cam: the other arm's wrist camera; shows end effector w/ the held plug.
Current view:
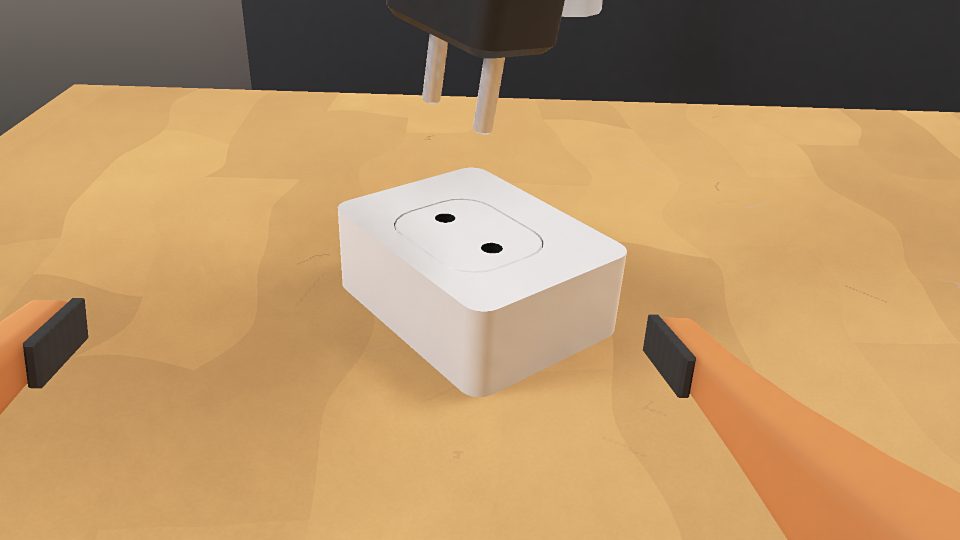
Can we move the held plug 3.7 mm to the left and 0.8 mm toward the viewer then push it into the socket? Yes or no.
No. That move goes the wrong way. Tilt the held plug's rear end 6.6° to the left, pivoting on its lower end. Move the held plug 3.7 mm to the right and 0.8 mm toward the viewer. Then slide it straight in.
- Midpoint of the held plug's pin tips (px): [455, 115]
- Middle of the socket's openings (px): [467, 232]
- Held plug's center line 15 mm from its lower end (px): [465, 50]
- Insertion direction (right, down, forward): [-0.04, 0.85, 0.52]
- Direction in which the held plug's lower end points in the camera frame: [-0.15, 0.84, 0.52]
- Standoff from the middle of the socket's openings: 29.7 mm
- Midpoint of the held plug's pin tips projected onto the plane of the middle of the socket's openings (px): [453, 230]
